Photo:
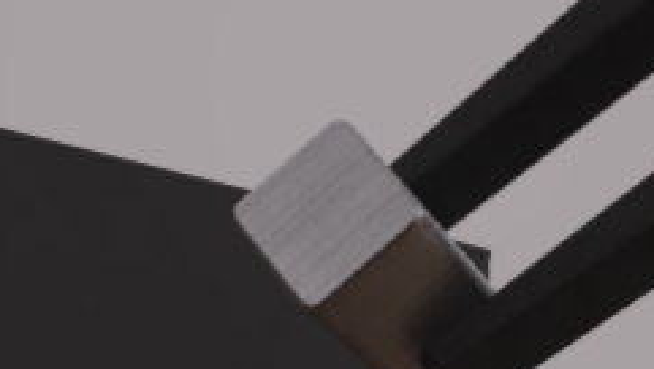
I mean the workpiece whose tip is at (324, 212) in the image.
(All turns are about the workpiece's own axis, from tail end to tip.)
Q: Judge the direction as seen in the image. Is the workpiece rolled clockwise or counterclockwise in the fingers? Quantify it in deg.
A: counterclockwise, 4°
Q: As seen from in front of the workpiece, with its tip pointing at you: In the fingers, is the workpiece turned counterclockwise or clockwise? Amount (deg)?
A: counterclockwise, 4°
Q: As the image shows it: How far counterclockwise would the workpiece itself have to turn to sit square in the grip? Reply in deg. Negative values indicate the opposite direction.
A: -4
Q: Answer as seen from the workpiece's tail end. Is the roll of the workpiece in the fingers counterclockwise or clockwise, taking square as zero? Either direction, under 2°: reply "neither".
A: clockwise
